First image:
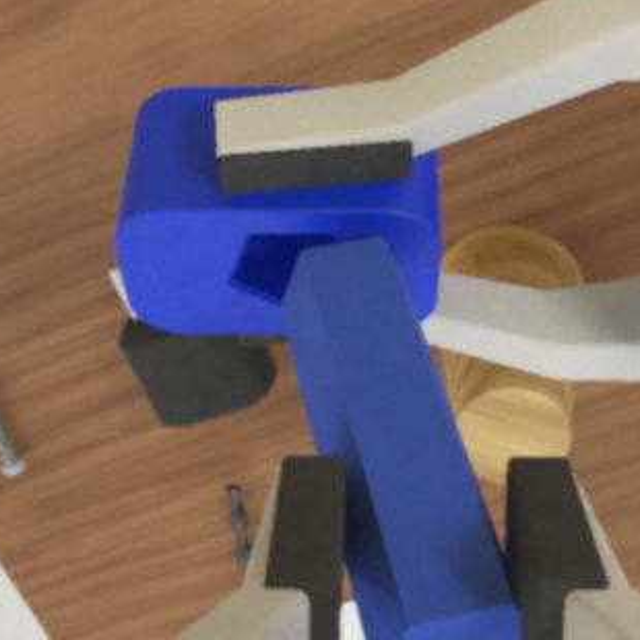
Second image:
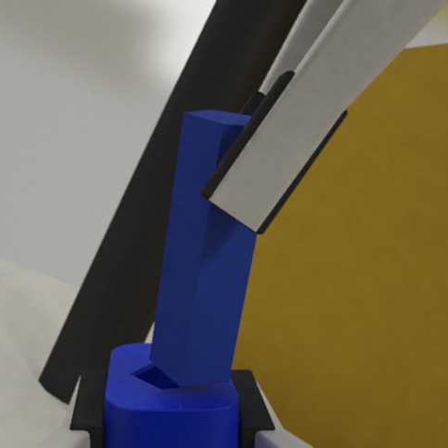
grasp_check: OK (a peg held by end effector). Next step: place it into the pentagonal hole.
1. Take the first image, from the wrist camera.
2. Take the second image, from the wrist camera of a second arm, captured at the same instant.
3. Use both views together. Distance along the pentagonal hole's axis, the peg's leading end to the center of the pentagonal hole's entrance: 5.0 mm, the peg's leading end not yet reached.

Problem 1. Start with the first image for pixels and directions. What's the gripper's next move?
Tilt the peg's back end 13° left and 7° to the far side, pivoting on its leading end. Shift the peg 7 mm left and 4 mm to the far side. Then push it straight in.
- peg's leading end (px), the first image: x=343, y=283
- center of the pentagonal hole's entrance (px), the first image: x=294, y=271
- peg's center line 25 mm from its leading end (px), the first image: x=385, y=416
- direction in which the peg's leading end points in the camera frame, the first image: [-0.24, -0.62, 0.74]
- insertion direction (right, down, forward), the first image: [0.00, -0.73, 0.69]
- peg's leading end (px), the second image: x=191, y=364
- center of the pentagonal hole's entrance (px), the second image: x=173, y=373
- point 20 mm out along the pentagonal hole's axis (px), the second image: x=174, y=296
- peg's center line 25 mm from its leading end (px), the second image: x=207, y=269
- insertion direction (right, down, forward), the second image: [0.00, 1.00, 0.09]
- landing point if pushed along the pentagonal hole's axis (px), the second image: x=191, y=384
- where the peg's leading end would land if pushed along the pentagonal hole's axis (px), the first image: x=344, y=256
